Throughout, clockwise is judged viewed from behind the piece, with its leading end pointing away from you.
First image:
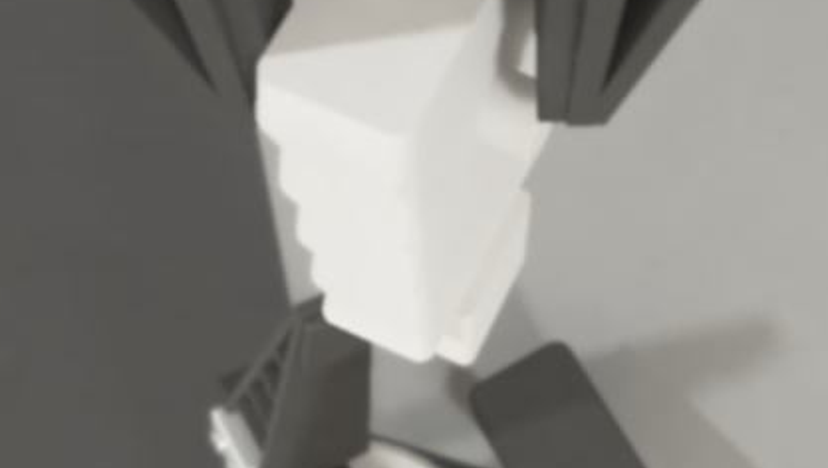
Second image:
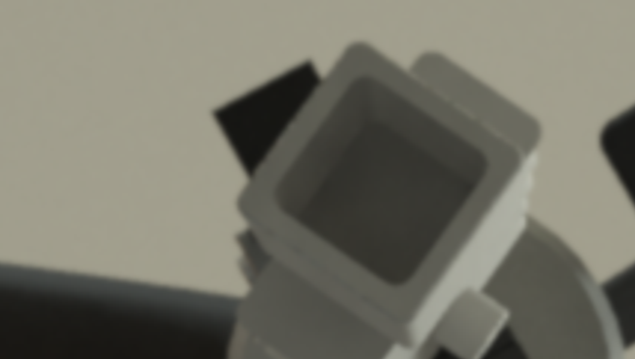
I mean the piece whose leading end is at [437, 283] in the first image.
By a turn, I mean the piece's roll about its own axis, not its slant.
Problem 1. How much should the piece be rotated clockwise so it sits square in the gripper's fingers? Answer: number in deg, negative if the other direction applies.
-26
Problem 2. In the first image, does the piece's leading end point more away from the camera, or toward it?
away
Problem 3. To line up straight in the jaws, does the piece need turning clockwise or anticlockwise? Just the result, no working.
anticlockwise
